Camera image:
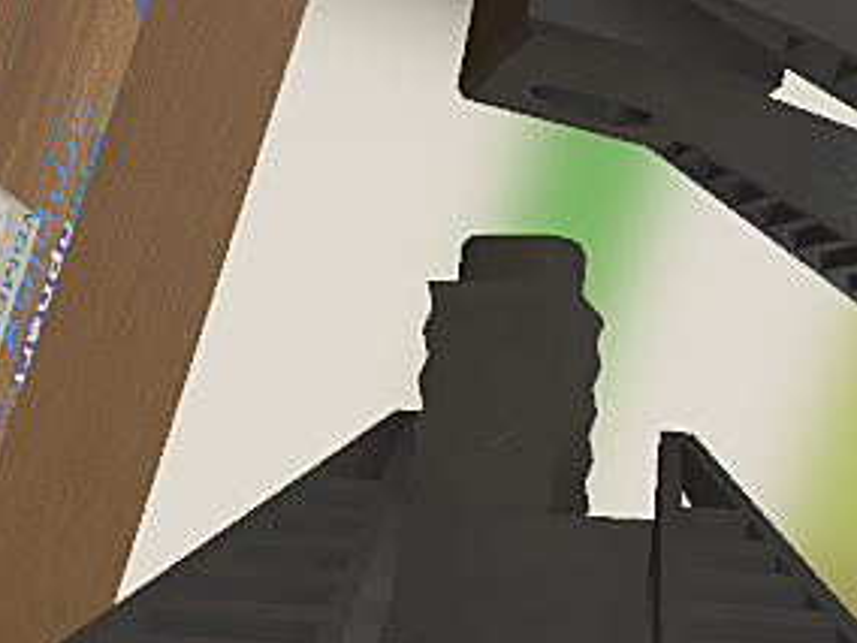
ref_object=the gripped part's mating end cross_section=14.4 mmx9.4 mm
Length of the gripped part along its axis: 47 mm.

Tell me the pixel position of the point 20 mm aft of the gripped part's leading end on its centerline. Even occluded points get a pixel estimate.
(508, 416)

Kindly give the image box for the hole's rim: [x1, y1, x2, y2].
[527, 87, 650, 126]

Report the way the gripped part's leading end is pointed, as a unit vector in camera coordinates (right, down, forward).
[0.09, -0.99, 0.14]

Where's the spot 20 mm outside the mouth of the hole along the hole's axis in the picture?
(557, 272)

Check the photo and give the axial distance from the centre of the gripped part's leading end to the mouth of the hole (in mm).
18.6

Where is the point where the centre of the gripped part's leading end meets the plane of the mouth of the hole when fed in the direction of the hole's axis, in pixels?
(554, 88)

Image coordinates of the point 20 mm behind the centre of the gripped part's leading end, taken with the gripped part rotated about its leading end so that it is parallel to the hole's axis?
(491, 416)

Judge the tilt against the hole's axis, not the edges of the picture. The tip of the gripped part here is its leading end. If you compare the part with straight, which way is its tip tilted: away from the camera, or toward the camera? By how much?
Away from the camera, 8.8 degrees

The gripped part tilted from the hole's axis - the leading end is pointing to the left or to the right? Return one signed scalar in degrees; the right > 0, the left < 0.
-5.6

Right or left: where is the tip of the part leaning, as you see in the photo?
left

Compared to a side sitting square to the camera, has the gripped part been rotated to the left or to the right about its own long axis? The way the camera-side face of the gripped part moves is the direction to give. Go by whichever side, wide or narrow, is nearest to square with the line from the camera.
Left

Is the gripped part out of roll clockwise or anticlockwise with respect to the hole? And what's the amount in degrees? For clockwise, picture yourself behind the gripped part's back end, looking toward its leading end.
31.6° anticlockwise

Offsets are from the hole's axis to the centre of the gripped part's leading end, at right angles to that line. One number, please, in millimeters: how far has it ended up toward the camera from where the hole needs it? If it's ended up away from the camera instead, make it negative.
+5.6 mm

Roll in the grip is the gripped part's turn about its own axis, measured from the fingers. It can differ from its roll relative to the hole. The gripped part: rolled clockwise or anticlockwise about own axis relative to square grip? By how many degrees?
13.6° anticlockwise
